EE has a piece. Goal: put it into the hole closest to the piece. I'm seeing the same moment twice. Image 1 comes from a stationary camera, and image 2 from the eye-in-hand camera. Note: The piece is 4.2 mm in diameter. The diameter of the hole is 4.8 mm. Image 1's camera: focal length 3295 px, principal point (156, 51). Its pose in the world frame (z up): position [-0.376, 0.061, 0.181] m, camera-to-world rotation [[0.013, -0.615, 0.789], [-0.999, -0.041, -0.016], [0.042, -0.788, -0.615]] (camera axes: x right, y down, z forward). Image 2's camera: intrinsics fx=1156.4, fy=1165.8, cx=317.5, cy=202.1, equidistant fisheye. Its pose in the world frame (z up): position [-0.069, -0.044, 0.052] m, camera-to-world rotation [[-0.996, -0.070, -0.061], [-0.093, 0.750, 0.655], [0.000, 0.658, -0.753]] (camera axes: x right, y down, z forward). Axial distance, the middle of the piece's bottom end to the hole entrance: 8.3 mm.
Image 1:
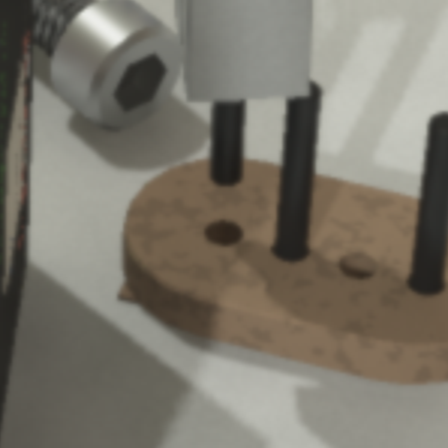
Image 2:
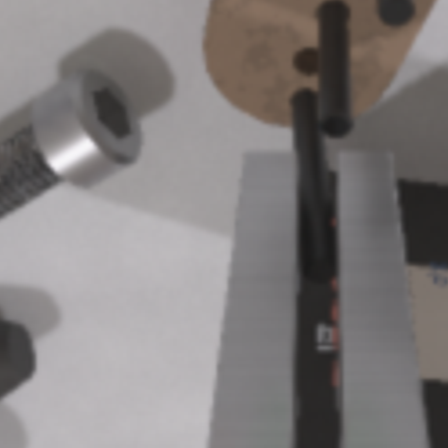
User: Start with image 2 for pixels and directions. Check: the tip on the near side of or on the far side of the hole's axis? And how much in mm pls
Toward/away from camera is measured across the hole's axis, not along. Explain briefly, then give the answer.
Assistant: Image 2: tip at (305, 98), hole at (309, 61)
Image 1: tip at (225, 177), hole at (223, 233)
Let g be the gap along the axis, d the offset away from image 2's camera, and s the offset to the right in image 2
s ≈ -0.5 mm
In image 2 it looks 4.8 mm out along the axis: 0.56 g + 0.83 d = 4.8
In image 1 it looks 6.6 mm out along the axis: 0.75 g - 0.08 d - 0.65 s = 6.6
Solving: g = 8.4 mm, d = 0.1 mm
So: 0.1 mm to the far side
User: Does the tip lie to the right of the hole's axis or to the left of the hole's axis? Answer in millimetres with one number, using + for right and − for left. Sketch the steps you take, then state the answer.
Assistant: Tip at (305, 98), hole at (309, 61)
Gap along the axis ≈ 8.3 mm
Pushed straight in, it lands at (305, 62)
Its miss has a component of 3.8 px left
Scale that way ≈ 7.27 px/mm
Offset = 3.8 / 7.27 = 0.5 mm
So: -0.5
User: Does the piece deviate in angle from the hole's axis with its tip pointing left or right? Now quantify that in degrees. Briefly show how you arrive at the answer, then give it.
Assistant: Tip at (305, 98)
30 mm back along its center line: (320, 262)
If it were straight, that would be at (302, 257)
The difference has a component of 17.9 px right
At about 8.9 px/mm, that's 17.9 / 8.9 = 2.0 mm
Its back end leans asin(2.0 / 30) = 4° that way, so its tip points left
So: 4° left
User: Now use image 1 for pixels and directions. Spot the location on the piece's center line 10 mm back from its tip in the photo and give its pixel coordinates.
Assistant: (228, 116)
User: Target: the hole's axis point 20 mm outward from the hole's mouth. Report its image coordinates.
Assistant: (233, 104)
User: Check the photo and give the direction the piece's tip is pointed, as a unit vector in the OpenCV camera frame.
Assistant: [-0.02, 0.74, 0.67]
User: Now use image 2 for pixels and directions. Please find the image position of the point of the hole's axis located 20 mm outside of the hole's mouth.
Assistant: (308, 153)
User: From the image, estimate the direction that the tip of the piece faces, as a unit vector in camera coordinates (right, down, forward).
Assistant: [-0.07, -0.68, 0.73]
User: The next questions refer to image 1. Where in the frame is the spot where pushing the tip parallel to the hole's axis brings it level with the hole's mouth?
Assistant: (222, 230)
